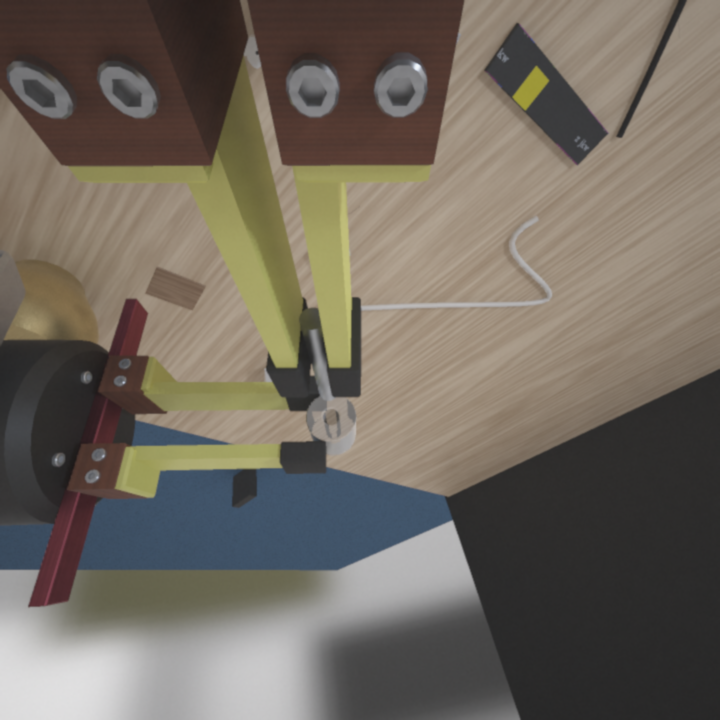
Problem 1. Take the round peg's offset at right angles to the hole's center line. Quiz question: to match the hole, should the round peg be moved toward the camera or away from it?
Toward it

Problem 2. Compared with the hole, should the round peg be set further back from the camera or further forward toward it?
Further forward

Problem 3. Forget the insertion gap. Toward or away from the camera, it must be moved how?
Toward the camera
